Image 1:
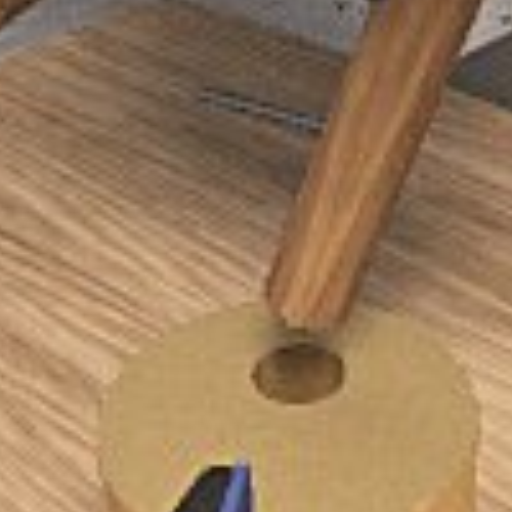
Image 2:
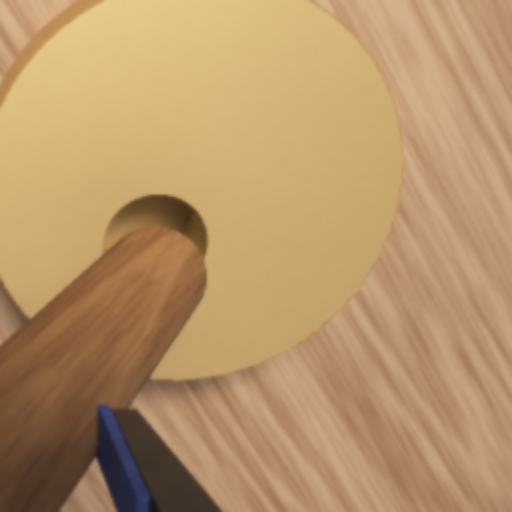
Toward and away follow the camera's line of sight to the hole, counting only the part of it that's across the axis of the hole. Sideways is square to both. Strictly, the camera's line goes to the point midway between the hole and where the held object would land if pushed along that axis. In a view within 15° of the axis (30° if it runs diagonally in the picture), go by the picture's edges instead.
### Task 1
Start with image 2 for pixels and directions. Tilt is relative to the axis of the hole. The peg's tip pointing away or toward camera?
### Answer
away
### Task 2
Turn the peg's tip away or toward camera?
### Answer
toward
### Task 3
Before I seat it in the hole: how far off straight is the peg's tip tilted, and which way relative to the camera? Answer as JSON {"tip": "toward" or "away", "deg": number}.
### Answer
{"tip": "away", "deg": 12}
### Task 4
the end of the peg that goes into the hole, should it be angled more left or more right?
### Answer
left
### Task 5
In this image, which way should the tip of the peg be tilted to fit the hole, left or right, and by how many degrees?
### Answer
Left, 18 degrees
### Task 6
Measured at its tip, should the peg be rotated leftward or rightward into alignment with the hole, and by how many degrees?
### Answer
Leftward, 18°
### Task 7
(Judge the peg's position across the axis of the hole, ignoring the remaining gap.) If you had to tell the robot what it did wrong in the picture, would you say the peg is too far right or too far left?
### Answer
I'd say it's too far left.
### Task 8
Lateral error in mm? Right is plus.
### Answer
-2.1 mm
